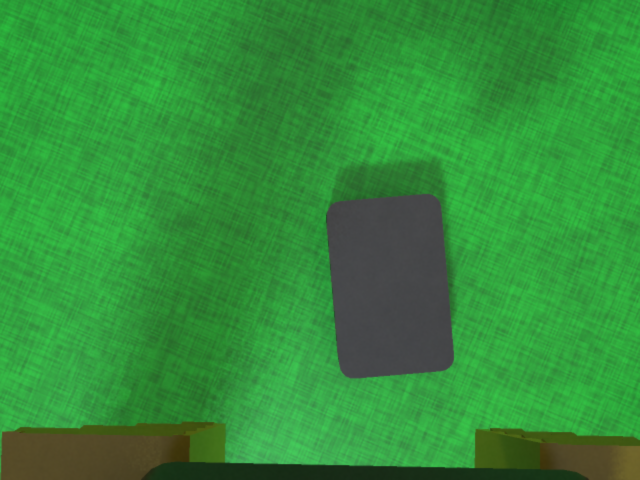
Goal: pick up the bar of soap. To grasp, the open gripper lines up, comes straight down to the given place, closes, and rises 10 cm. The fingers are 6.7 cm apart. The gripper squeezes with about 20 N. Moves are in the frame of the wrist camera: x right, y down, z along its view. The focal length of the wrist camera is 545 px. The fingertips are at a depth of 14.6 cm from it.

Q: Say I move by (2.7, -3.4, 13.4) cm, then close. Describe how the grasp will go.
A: It's held firmly, and lifts cleanly.
